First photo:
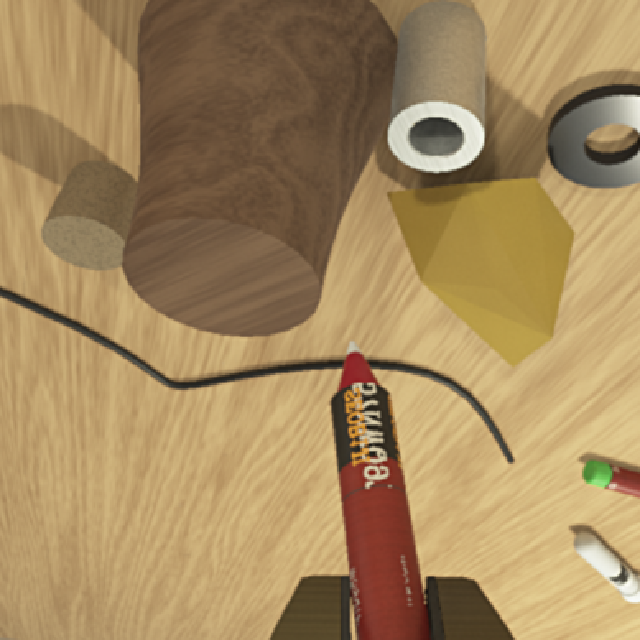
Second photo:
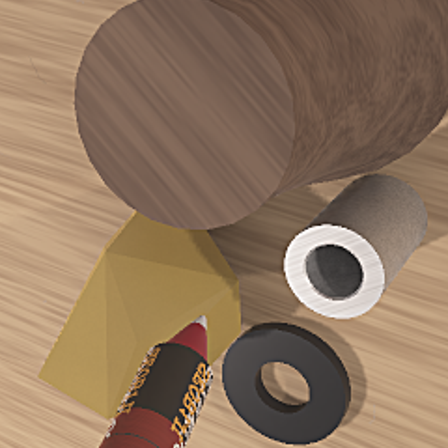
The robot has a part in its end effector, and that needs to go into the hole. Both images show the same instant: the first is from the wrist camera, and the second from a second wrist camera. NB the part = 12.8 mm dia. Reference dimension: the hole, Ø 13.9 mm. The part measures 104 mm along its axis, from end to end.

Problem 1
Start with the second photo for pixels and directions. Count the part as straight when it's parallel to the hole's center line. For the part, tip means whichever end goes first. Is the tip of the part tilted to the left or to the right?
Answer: The tip is tilted to the left.
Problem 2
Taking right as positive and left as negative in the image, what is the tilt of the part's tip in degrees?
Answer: -9°
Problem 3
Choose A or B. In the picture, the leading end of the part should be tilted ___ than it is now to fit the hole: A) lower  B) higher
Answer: A
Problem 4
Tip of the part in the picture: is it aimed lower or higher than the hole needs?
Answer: higher
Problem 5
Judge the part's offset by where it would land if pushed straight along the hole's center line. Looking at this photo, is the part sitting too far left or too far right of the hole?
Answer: It's sitting too far left.
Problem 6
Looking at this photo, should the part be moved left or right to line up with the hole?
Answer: It should be moved right.
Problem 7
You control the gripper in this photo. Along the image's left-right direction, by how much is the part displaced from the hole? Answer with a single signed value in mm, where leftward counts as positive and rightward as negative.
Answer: +7 mm
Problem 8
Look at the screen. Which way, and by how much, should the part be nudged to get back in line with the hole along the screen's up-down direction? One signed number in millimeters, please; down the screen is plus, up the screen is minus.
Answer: +14 mm
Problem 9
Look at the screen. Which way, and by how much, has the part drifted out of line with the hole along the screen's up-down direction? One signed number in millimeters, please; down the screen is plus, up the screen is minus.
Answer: -14 mm
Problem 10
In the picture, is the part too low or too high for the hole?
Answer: It's too high in the picture.
